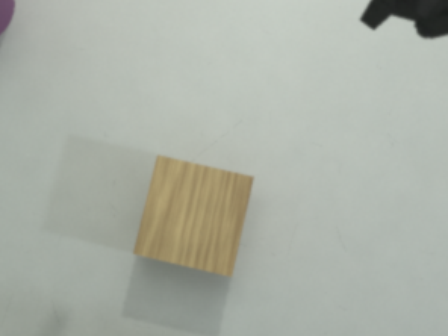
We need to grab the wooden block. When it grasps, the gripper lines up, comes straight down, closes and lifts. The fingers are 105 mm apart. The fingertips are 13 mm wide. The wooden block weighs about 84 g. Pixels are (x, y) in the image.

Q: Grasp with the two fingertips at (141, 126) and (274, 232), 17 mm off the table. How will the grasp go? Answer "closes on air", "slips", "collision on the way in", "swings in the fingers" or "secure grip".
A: slips
